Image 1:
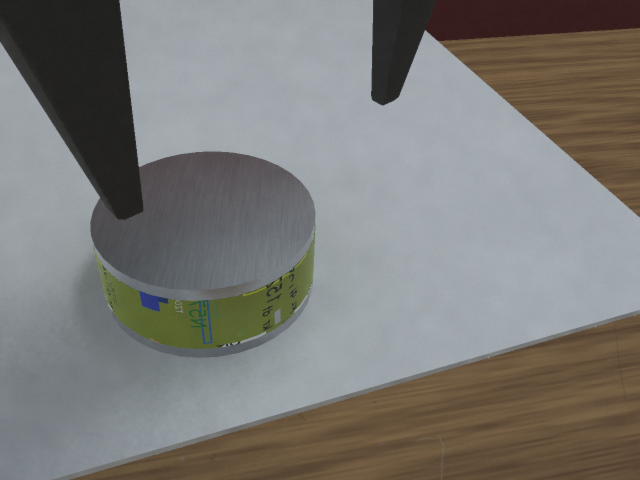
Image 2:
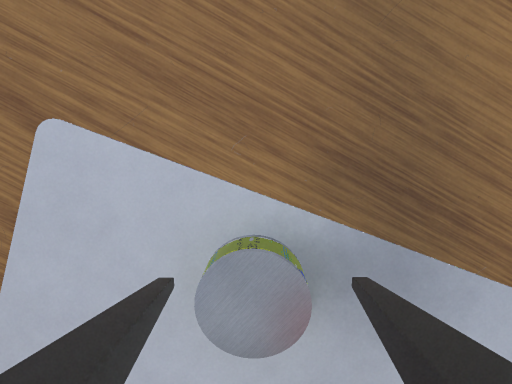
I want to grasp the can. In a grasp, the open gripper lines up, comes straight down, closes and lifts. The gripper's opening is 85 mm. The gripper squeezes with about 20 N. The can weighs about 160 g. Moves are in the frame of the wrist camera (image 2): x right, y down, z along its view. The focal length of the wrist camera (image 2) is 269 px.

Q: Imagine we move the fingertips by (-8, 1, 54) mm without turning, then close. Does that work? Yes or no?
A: No

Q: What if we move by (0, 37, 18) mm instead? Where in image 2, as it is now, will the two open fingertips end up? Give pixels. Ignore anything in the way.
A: (184, 337) and (339, 337)

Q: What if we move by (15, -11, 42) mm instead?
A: (217, 242) and (351, 242)

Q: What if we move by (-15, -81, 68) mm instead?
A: (181, 140) and (297, 139)

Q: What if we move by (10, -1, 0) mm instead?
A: (194, 280) and (372, 280)
